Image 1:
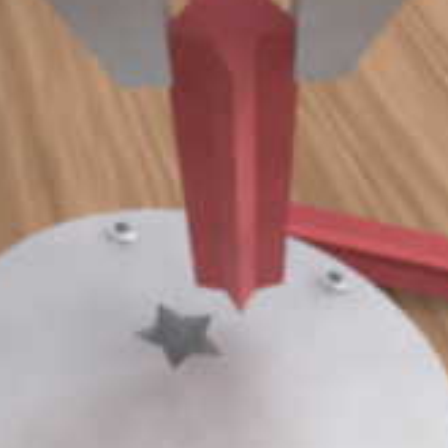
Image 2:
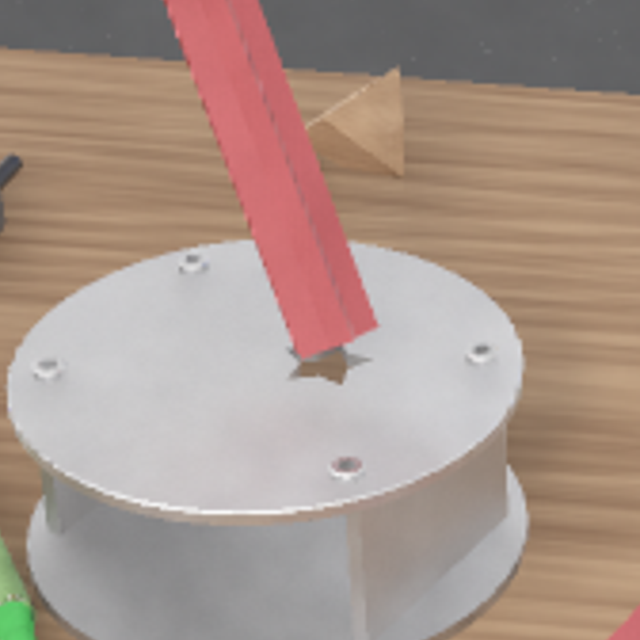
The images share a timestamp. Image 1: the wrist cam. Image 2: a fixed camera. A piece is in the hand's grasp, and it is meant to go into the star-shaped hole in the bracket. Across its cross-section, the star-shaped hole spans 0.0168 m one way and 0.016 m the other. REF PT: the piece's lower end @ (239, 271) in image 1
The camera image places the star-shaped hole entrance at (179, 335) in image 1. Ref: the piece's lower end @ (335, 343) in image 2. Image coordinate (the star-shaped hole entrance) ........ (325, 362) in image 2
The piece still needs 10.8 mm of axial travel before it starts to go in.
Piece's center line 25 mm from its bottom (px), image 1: (237, 213)
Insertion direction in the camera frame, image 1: [-0.20, 0.78, 0.59]
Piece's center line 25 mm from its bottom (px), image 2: (285, 212)
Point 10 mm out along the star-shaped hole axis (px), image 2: (322, 315)
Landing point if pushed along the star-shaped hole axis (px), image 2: (338, 394)
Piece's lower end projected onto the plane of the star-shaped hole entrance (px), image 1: (226, 314)
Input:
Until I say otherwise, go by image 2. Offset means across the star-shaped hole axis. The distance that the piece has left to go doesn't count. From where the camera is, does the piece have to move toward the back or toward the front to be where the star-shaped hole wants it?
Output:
back
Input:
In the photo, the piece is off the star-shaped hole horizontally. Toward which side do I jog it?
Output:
The left side
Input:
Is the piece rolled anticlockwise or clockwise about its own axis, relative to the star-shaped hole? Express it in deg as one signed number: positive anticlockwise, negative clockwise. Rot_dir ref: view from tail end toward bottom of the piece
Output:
10
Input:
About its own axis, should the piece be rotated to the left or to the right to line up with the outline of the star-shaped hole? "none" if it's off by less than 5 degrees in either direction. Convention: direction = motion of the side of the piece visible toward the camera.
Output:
Left
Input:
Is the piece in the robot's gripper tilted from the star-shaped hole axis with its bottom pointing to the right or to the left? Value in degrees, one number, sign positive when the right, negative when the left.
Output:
17
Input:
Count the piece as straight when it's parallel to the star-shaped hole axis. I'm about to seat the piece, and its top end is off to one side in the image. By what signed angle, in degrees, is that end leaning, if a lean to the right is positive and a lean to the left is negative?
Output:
-17°
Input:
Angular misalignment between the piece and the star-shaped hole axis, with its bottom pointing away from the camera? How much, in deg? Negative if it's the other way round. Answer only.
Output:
-26
